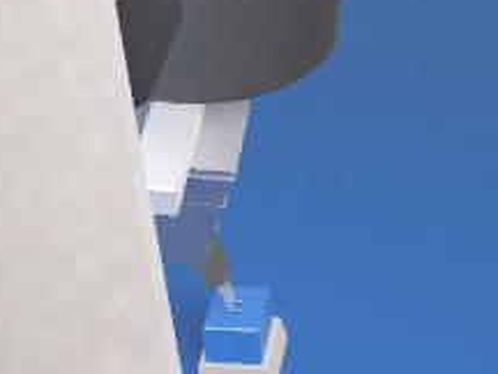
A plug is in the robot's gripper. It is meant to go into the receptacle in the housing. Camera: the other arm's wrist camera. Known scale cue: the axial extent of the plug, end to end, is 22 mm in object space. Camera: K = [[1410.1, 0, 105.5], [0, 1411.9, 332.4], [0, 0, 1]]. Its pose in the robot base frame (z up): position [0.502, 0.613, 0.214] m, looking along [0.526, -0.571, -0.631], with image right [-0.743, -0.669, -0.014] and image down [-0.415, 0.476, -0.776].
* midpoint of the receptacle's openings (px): (236, 306)
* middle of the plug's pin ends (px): (232, 302)
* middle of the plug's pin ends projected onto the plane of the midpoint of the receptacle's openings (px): (232, 307)
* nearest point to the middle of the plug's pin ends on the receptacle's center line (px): (235, 302)
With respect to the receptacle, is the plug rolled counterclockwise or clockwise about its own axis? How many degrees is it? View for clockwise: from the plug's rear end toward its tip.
Unclear from this view: probably between 6° clockwise and 39° counterclockwise. A closer look or another angle would help.
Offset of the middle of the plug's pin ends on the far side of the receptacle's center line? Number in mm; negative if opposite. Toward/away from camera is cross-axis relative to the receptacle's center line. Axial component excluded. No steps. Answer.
0
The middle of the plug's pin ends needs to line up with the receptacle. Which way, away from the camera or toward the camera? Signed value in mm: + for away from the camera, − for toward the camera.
0
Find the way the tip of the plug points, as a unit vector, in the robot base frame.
[-0.39, -0.20, -0.90]
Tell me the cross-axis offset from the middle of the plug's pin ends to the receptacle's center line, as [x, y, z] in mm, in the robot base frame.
[-0.4, -0.7, 0.1]
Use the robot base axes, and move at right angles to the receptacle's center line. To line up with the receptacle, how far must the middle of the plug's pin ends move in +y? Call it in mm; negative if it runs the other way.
-1
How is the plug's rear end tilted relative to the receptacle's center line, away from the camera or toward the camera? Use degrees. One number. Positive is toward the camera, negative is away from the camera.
-5
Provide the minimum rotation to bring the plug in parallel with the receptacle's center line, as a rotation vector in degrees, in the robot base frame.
[9, -17, 0]
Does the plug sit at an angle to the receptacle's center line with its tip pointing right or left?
right
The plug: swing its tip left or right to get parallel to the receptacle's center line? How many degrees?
18° left
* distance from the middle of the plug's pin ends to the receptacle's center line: 1 mm
